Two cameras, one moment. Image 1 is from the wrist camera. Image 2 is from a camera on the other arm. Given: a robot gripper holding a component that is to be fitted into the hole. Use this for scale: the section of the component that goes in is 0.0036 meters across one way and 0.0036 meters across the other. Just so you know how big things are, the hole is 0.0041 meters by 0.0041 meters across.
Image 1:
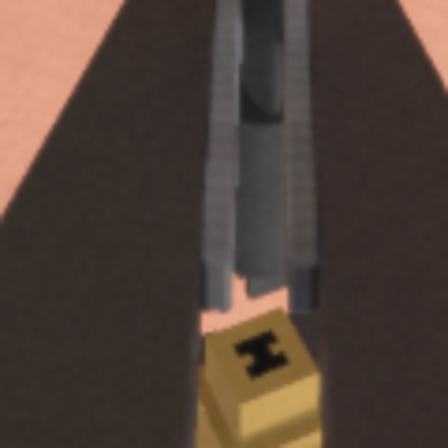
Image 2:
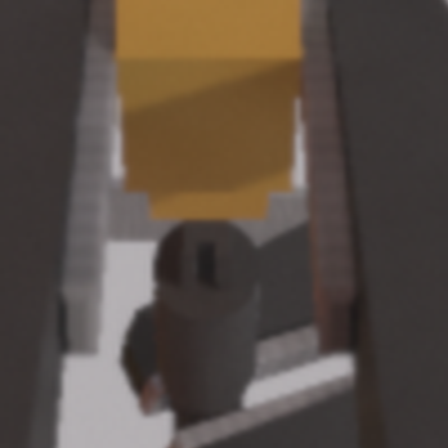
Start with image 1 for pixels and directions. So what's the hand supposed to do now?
It's lined up and straight, so push it straight in.
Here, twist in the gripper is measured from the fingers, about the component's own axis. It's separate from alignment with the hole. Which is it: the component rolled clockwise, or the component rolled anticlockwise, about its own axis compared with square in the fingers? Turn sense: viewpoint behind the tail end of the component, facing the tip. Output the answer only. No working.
anticlockwise
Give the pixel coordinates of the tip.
x=259, y=280
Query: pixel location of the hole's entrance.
x=261, y=354
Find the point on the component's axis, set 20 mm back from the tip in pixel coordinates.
x=261, y=129
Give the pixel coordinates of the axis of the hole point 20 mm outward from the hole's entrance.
x=262, y=215
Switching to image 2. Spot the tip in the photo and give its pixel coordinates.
x=205, y=233
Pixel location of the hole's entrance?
x=208, y=164
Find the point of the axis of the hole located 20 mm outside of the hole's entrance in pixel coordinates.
x=208, y=287
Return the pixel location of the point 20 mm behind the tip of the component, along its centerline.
x=206, y=344
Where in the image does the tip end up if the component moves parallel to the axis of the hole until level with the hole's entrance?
x=205, y=162
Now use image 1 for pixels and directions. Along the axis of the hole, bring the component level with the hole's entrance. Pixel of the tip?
x=259, y=353
